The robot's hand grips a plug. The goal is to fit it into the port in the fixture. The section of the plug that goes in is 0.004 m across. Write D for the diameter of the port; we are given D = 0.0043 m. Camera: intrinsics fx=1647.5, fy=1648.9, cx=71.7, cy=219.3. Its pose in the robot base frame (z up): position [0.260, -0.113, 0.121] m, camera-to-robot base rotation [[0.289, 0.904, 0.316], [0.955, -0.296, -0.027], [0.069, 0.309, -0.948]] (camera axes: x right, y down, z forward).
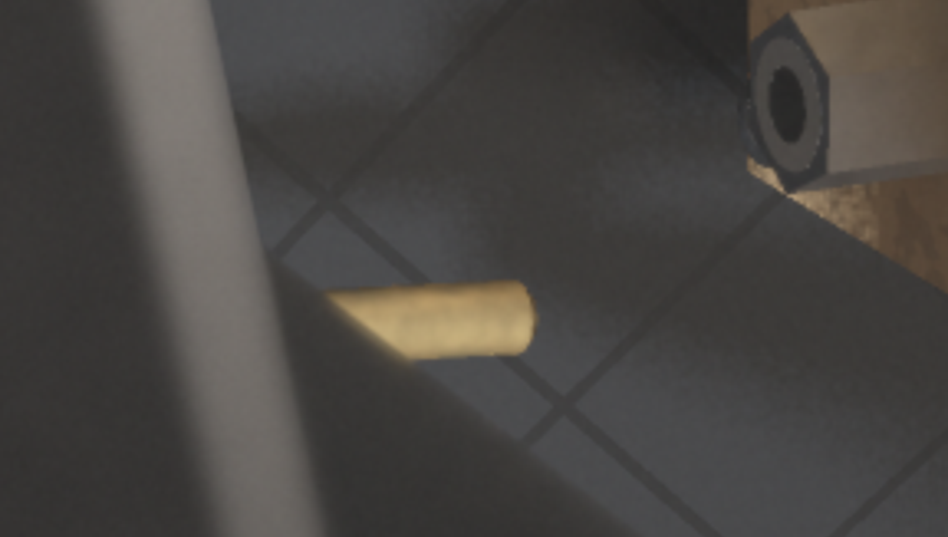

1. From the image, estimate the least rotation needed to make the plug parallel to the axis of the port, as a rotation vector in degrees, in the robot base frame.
[7, -1, 8]

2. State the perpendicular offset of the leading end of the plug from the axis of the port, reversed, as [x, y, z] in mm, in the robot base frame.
[-8.4, 1.4, -3.9]

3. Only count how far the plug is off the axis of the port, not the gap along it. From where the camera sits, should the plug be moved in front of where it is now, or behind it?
behind

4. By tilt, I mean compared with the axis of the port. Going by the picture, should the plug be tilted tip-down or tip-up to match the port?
tip-up

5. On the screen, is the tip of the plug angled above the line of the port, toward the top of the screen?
No

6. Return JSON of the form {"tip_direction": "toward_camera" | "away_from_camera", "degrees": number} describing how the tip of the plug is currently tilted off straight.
{"tip_direction": "away_from_camera", "degrees": 10}

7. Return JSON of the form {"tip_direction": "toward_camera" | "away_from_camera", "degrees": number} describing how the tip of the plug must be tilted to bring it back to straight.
{"tip_direction": "toward_camera", "degrees": 10}

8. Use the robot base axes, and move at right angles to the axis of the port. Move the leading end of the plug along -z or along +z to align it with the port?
-z

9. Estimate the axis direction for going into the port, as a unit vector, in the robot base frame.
[0.17, 0.99, 0.00]

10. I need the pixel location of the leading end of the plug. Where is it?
(525, 315)

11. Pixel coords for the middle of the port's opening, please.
(787, 105)

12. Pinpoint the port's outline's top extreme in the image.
(781, 66)

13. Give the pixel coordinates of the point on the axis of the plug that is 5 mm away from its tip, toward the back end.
(439, 320)

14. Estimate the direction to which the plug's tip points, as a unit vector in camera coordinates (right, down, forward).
[0.98, -0.04, 0.19]

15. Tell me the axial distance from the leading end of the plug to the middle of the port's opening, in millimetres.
16.4 mm

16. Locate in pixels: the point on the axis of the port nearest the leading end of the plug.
(495, 146)

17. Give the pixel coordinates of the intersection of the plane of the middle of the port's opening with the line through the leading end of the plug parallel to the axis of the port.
(820, 273)
